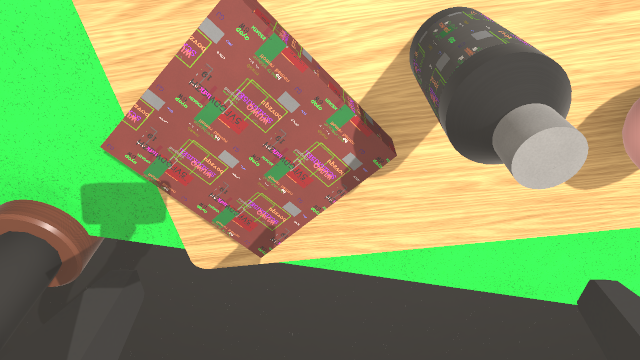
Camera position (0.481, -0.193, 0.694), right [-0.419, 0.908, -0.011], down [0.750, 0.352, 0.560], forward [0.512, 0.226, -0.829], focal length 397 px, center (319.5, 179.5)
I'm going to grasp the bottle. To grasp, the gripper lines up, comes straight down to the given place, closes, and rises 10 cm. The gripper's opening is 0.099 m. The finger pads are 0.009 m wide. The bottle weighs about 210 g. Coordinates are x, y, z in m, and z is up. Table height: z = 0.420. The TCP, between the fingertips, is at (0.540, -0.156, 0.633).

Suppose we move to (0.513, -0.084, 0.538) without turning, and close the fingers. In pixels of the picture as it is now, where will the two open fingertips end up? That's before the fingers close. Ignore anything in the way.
(407, 121) and (638, 126)

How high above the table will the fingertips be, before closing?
0.118 m

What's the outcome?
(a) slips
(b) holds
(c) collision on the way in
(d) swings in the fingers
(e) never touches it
b
